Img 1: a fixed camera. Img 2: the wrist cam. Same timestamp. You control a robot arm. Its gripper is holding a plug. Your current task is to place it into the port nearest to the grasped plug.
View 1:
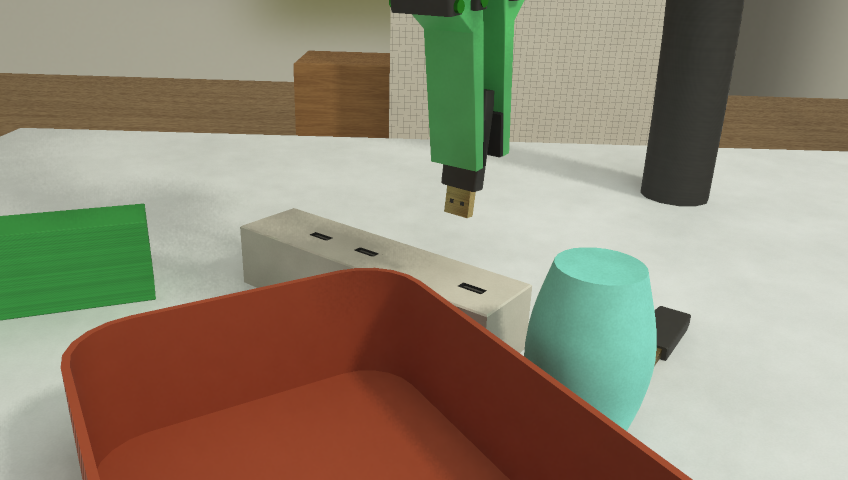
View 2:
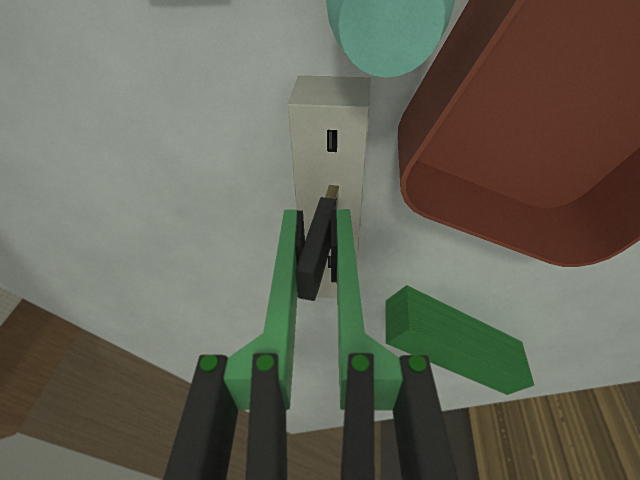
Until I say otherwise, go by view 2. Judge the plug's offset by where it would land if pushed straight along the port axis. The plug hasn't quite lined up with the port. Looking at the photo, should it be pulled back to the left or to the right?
It should be pulled back to the left.
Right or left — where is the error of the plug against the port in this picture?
Right
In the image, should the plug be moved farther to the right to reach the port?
No
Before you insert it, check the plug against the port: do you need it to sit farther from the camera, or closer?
Closer
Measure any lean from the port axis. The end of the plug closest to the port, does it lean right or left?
It leans right.
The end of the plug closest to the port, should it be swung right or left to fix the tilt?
It should be swung left.
